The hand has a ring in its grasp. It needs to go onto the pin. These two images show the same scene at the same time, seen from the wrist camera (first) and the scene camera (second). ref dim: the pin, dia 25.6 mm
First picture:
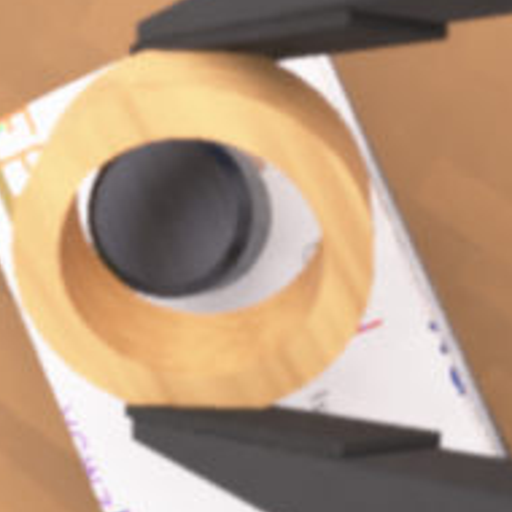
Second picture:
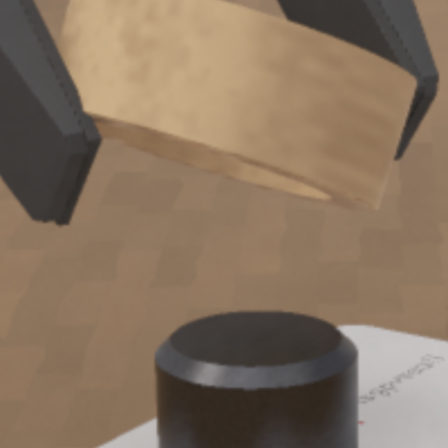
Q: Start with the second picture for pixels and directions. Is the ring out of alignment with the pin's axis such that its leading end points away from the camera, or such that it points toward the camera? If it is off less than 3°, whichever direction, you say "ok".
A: Toward
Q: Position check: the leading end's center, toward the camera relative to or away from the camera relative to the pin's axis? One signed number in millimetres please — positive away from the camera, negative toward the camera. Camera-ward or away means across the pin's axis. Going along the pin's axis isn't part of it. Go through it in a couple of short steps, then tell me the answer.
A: The second picture: leading end at [207, 160], pin at [256, 337]
The first picture: leading end at [200, 205], pin at [165, 213]
Let g be the gap along the axis, d the offset away from the second picture's camera, and s the offset to the right in the second picture
s ≈ -5.5 mm
In the second picture it looks 22.3 mm out along the axis: 0.94 g + 0.33 d = 22.3
In the first picture it looks -4.6 mm out along the axis: 0.23 g - 0.87 d + 0.43 s = -4.6
Solving: g = 20.9 mm, d = 8.1 mm
Final answer: 8.1
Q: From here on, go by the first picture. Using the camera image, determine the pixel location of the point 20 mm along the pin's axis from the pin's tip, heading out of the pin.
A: [129, 210]
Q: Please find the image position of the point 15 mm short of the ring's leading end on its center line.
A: [190, 255]
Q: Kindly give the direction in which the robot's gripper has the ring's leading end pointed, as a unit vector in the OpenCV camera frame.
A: [0.14, -0.43, 0.89]
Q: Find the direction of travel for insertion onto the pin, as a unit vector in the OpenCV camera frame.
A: [0.27, 0.00, 0.96]
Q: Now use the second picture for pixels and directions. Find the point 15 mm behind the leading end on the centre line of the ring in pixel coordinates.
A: [243, 45]
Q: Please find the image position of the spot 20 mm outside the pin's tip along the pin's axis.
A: [253, 183]
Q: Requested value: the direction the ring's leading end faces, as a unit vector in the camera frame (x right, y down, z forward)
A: [-0.29, 0.95, 0.07]
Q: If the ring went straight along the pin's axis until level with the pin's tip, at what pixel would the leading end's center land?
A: [211, 318]
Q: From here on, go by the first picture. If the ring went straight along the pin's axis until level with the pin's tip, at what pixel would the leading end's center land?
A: [230, 208]
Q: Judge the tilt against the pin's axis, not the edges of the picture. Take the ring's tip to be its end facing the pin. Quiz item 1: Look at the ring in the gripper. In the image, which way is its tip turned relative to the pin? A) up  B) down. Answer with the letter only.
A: A
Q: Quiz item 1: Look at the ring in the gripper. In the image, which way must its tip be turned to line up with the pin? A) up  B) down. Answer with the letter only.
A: B
